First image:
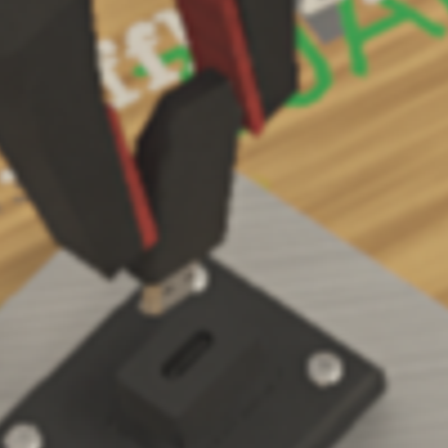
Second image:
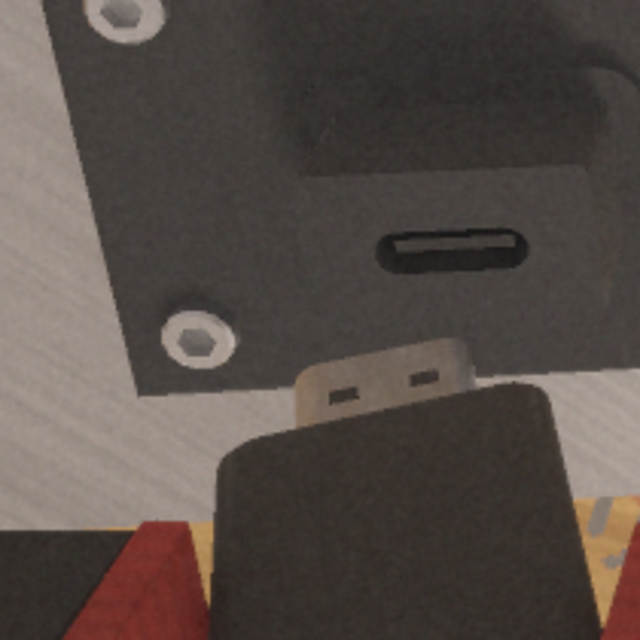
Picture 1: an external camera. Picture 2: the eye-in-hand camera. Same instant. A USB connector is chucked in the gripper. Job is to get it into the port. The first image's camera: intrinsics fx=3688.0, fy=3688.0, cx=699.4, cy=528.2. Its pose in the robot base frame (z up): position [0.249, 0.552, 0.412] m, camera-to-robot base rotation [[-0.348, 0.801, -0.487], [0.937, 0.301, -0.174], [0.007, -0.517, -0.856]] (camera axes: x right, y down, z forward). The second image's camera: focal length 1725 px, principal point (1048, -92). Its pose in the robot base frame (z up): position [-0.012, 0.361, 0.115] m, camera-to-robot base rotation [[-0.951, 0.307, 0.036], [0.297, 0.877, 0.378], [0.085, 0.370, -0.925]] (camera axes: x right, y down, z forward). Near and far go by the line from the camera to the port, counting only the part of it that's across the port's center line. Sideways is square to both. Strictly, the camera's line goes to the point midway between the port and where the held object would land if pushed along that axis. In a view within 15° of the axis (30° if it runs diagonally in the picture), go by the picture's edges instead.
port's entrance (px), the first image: (187, 354)
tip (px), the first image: (168, 298)
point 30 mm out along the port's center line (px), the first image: (158, 212)
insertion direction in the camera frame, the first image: [-0.01, 0.52, 0.86]
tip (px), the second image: (384, 369)
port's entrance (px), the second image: (451, 251)
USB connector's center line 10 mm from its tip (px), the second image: (395, 495)
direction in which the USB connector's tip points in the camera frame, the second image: [-0.38, -0.34, 0.86]
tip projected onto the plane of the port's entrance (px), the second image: (441, 238)
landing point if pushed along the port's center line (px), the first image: (179, 353)
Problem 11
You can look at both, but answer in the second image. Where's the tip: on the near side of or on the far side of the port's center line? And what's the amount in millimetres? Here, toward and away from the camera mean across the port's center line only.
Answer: near side, 0.6 mm
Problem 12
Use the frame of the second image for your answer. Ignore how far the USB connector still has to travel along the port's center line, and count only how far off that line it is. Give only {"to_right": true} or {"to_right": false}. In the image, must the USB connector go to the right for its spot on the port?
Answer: {"to_right": true}
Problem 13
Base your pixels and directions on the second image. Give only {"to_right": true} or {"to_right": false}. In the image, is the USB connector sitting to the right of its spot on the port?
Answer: {"to_right": false}
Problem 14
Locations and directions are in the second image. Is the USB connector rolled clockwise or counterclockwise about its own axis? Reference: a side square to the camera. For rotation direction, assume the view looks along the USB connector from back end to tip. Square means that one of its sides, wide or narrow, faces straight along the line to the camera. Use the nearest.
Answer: counterclockwise
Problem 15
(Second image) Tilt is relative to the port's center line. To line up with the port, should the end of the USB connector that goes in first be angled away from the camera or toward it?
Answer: toward
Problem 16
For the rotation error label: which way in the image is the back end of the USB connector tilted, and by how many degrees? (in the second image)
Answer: Right, 16°
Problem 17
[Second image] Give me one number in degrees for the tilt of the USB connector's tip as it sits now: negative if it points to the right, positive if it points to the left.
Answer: +16°
